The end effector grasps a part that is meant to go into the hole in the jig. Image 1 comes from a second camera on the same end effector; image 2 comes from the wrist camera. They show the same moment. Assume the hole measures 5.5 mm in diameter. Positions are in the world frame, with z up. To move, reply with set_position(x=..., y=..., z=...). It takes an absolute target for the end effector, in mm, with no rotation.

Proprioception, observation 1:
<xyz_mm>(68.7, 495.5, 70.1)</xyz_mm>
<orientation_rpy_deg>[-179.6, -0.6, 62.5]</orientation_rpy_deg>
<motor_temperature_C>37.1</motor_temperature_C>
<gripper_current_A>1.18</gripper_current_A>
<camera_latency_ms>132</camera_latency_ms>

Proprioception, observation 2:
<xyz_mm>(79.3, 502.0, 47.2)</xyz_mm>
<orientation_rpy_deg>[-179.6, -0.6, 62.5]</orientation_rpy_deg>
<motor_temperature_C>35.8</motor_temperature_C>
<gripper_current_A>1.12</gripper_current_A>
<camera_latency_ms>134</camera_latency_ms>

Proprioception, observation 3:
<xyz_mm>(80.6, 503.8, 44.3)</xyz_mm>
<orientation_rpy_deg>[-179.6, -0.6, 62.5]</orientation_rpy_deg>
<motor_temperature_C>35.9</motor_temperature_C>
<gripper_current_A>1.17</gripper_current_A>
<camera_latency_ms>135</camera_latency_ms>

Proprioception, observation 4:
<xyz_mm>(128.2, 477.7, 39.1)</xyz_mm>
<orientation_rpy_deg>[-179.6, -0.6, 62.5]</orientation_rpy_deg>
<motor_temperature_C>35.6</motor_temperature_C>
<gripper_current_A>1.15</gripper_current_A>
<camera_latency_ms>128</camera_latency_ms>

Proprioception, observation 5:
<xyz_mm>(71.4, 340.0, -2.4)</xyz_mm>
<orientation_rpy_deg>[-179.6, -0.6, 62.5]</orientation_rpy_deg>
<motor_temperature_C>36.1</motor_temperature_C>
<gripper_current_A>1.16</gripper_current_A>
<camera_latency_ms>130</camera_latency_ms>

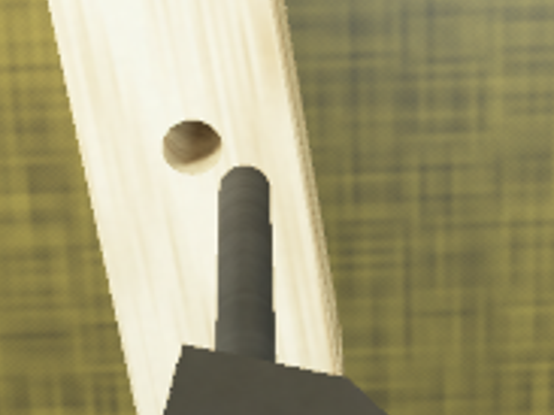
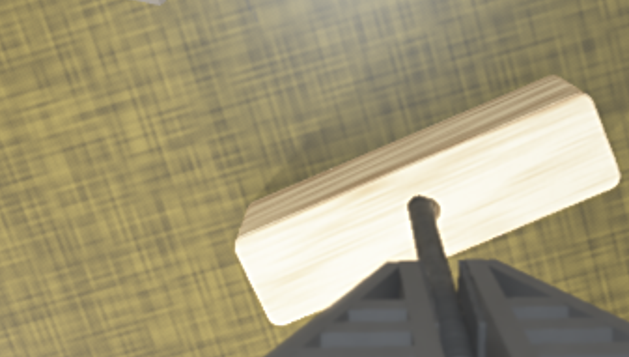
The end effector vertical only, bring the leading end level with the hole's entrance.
set_position(x=71.4, y=340.0, z=-12.7)

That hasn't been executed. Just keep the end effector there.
set_position(x=71.4, y=340.0, z=-2.4)

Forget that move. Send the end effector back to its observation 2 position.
set_position(x=79.3, y=502.0, z=47.2)
